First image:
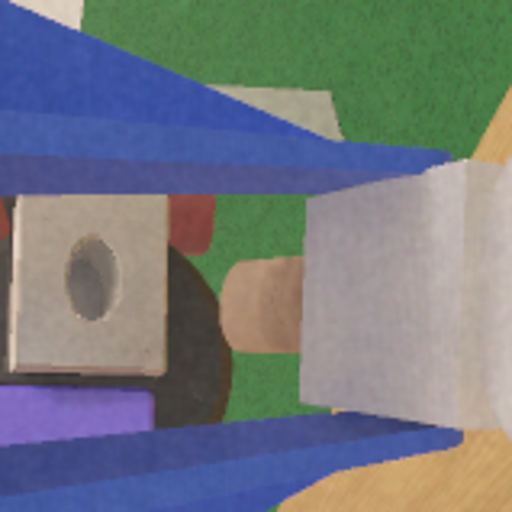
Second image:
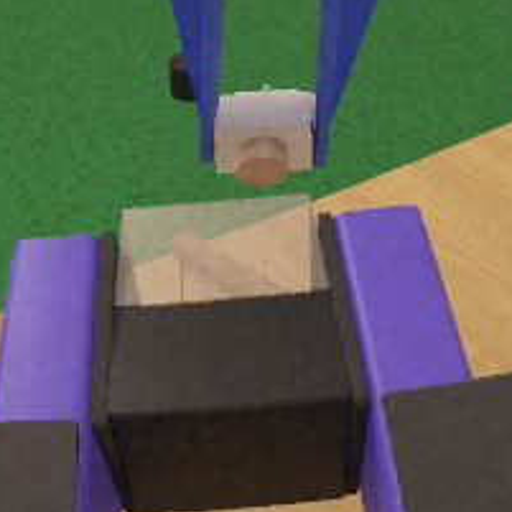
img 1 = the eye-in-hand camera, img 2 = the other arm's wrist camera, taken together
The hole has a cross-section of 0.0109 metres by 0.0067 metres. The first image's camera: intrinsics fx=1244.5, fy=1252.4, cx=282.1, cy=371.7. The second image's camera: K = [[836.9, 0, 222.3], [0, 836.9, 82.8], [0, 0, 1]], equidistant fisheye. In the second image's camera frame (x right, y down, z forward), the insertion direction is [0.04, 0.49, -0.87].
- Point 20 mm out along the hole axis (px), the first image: [113, 252]
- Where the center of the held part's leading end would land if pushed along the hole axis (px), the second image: [281, 312]
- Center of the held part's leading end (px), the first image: [240, 306]
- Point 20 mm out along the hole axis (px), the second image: [215, 170]

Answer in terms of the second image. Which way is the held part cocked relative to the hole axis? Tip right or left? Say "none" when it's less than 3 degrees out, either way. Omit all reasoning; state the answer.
Left

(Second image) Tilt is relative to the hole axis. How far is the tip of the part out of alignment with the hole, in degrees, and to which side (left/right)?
4.4 degrees, left
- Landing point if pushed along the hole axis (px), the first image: [181, 340]
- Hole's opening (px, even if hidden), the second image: [221, 256]
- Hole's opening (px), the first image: [94, 279]

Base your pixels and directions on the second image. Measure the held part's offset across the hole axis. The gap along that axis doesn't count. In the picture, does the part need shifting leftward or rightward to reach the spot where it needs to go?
It needs shifting leftward.
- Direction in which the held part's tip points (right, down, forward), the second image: [-0.07, 0.15, -0.99]
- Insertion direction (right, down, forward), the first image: [-0.26, 0.08, 0.96]

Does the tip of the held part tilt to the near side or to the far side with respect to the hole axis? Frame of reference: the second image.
Near side

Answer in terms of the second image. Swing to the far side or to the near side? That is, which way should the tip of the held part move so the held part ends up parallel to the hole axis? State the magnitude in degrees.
21.4 degrees to the far side
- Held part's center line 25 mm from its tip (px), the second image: [264, 140]

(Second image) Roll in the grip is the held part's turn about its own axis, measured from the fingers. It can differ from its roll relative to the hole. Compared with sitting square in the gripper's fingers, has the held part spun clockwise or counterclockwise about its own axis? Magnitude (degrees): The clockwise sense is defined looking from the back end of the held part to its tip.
5.9 degrees clockwise
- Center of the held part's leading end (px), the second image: [261, 171]

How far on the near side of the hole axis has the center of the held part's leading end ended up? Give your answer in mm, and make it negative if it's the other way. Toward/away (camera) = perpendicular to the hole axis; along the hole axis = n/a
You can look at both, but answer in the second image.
-12.0

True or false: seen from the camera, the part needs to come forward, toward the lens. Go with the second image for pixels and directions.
True

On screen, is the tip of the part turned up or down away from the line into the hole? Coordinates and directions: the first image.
up

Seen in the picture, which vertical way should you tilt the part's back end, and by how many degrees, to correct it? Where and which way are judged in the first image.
Up, 5.1°

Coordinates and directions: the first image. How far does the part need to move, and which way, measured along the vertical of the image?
7.8 mm toward the top
